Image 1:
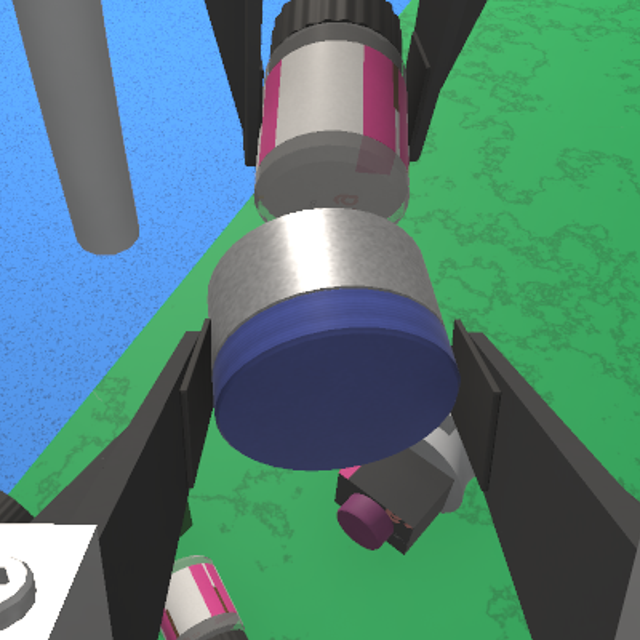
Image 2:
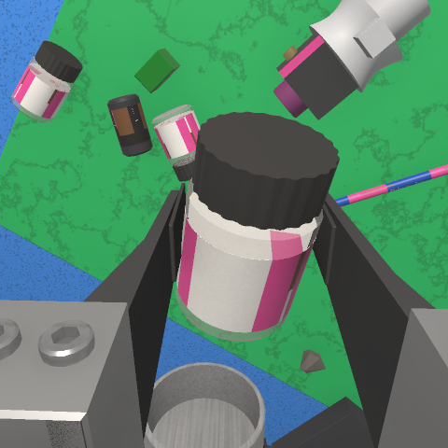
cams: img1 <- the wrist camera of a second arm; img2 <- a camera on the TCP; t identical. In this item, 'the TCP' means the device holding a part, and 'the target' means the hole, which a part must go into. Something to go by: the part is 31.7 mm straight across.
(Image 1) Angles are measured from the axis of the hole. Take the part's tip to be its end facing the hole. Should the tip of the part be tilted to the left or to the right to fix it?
The tip should be tilted to the right.
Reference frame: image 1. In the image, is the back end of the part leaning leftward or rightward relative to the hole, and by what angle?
Rightward, 11°
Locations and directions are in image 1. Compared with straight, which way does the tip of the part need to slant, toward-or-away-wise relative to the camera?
Toward the camera
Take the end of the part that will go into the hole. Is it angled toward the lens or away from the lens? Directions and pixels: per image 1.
Away from the lens
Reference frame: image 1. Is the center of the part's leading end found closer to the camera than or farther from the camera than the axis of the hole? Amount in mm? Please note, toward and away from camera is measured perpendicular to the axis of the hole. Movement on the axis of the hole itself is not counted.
Farther, 11.0 mm
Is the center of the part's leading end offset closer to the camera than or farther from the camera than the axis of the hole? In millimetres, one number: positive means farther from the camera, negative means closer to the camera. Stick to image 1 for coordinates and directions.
11.0
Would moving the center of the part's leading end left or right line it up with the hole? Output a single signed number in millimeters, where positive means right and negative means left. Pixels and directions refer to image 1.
-5.5
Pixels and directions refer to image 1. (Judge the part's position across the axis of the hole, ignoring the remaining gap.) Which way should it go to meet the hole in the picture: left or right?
Left
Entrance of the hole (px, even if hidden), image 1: [316, 292]
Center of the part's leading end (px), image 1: [330, 208]
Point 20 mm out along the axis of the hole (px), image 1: [302, 212]
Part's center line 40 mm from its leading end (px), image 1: [335, 67]
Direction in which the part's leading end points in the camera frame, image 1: [-0.06, 0.90, -0.42]
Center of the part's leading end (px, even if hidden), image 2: [231, 298]
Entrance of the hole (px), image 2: [203, 406]
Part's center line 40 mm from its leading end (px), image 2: [260, 177]
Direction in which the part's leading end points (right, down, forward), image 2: [-0.13, 0.79, 0.60]
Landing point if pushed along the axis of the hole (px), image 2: [230, 382]
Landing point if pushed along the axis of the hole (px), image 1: [356, 326]
